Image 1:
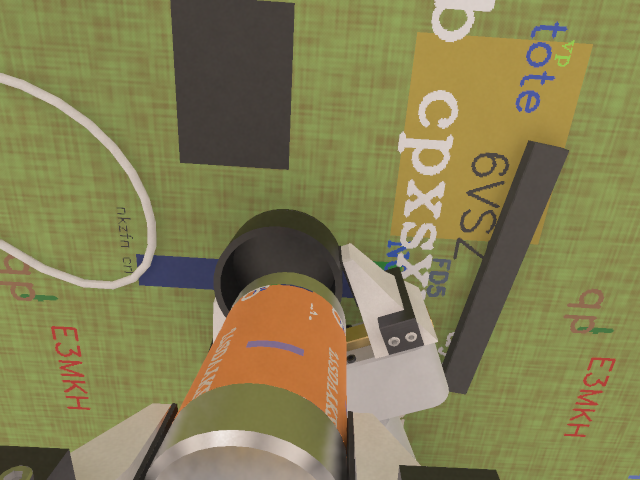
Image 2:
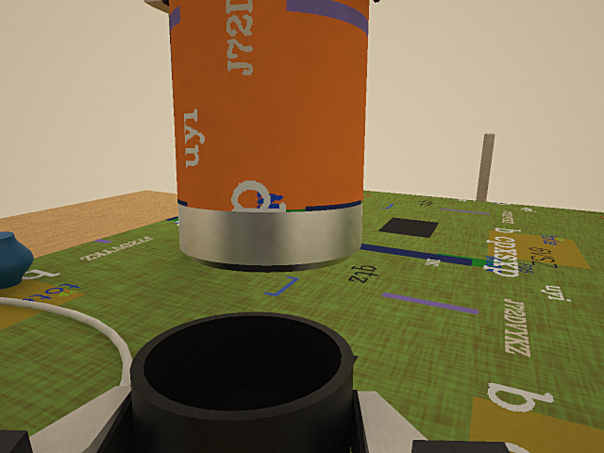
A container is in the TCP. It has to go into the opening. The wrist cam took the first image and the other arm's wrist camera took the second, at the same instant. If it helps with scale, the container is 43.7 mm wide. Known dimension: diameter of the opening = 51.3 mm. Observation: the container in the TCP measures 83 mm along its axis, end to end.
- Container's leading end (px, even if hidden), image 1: [288, 323]
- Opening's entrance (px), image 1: [277, 288]
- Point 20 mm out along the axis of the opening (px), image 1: [270, 309]
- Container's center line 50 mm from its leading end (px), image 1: [267, 412]
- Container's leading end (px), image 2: [271, 250]
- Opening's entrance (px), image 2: [245, 352]
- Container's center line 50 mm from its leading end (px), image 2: [270, 35]
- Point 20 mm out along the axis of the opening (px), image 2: [244, 280]
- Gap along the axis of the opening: 29.1 mm
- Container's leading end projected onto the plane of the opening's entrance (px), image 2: [272, 359]
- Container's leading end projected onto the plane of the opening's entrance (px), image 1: [295, 290]
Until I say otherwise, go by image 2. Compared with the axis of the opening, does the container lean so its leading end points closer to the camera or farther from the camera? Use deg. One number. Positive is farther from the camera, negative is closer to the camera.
-1
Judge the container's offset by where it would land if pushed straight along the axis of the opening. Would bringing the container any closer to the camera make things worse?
Yes
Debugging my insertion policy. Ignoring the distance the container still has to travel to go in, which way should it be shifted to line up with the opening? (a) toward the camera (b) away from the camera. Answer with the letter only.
b
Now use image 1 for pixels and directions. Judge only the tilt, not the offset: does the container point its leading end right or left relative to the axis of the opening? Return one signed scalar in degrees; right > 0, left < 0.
0
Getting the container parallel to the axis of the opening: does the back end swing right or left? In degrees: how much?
0°
